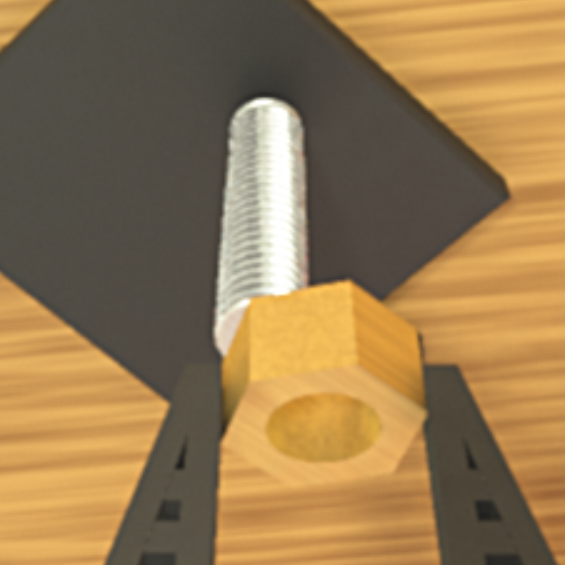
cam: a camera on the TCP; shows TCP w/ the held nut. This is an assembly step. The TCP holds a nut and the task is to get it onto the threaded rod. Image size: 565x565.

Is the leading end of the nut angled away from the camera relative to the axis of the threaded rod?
no
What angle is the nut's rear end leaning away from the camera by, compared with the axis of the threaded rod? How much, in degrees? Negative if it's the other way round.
12
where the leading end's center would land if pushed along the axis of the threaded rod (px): (315, 274)
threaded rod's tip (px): (262, 337)
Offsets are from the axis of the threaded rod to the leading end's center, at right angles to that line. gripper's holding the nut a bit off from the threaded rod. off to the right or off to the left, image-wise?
to the right
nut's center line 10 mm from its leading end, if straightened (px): (321, 412)
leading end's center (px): (318, 342)
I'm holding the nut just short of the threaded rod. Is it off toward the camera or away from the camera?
It's off toward the camera.
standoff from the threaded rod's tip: 11.5 mm
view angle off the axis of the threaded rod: 42°
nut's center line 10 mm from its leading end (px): (323, 427)
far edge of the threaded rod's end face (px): (262, 374)
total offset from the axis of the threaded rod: 11.7 mm
